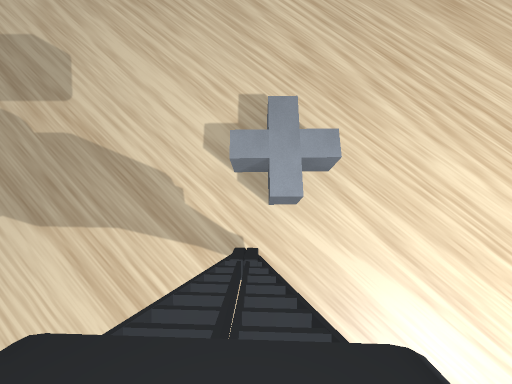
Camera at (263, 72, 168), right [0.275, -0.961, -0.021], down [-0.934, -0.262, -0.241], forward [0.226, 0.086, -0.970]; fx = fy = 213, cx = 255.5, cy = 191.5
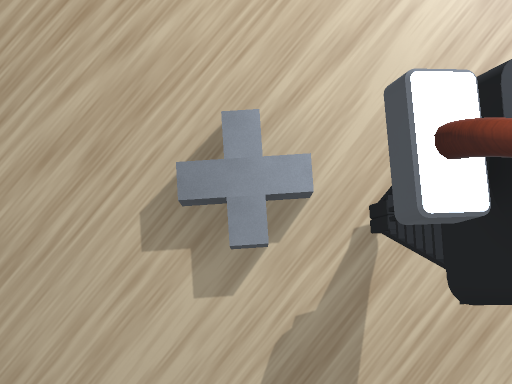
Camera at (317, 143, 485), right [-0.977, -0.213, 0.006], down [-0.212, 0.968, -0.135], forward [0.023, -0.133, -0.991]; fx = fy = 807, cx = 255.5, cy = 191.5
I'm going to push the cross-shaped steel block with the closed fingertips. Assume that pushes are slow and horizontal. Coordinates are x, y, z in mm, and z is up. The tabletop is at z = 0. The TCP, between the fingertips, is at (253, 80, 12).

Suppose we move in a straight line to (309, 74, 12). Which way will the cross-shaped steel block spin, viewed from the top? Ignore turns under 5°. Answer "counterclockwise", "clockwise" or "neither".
neither

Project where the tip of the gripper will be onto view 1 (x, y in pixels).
(275, 184)

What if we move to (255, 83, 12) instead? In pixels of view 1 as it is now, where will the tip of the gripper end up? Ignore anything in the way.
(243, 252)
